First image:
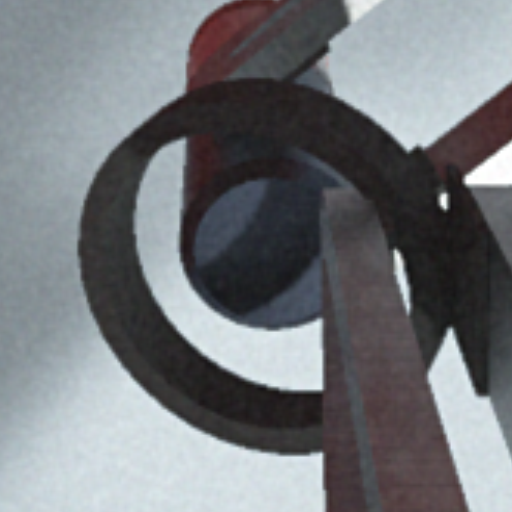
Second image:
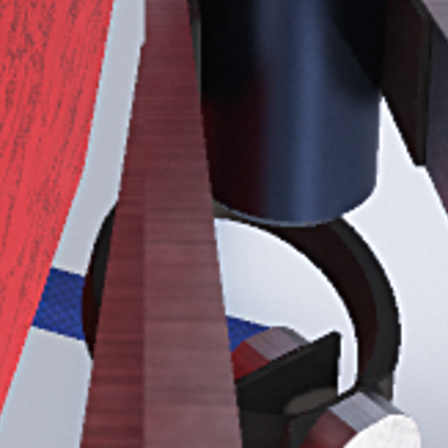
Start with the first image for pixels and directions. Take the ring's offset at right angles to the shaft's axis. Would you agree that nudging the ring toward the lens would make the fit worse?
Yes

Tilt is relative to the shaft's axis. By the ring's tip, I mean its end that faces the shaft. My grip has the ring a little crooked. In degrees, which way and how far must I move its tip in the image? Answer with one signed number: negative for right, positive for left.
22°

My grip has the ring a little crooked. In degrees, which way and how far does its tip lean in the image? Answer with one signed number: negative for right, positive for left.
-22°
